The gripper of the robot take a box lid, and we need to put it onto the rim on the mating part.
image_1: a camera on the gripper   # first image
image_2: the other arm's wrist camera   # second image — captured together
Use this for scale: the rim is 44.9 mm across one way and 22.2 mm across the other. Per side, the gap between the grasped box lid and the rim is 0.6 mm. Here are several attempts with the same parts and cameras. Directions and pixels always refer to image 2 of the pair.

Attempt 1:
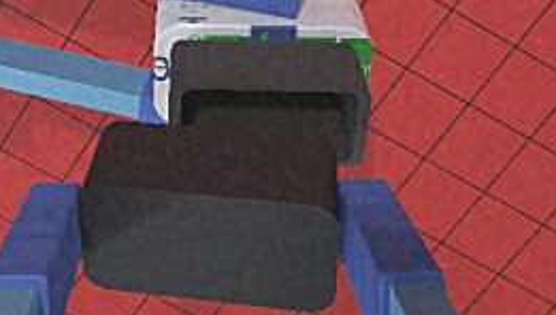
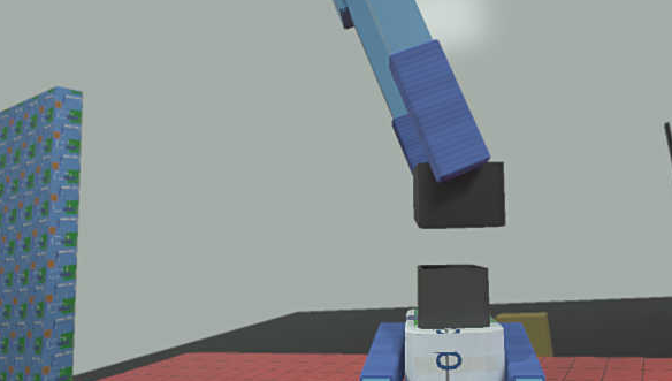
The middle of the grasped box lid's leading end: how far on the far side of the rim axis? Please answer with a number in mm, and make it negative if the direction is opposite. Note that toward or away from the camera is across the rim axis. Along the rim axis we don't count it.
-11.8
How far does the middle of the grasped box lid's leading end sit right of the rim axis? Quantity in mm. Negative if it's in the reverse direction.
2.1
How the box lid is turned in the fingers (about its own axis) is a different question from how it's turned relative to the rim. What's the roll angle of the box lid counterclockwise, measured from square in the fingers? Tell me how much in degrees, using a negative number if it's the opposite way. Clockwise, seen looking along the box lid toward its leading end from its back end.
-0.1
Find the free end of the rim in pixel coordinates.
(448, 266)

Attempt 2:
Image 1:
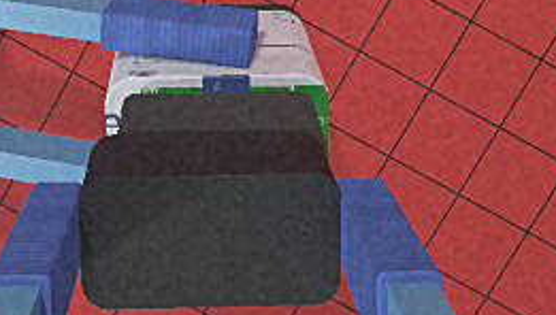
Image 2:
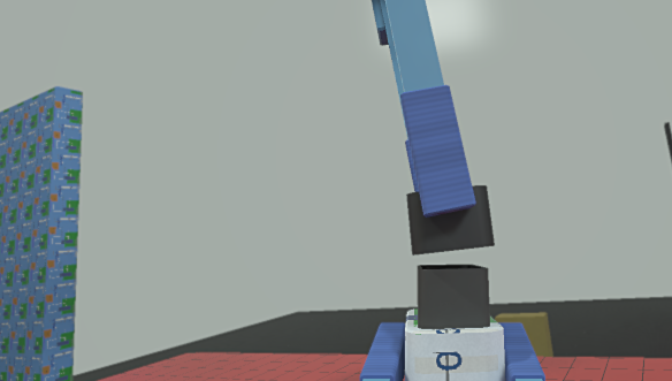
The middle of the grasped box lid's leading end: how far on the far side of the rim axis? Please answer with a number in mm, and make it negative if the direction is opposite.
-3.1
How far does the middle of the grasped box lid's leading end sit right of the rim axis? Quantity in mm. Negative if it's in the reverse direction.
0.2
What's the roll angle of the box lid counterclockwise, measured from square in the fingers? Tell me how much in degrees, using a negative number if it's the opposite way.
0.1
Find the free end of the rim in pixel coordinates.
(448, 266)
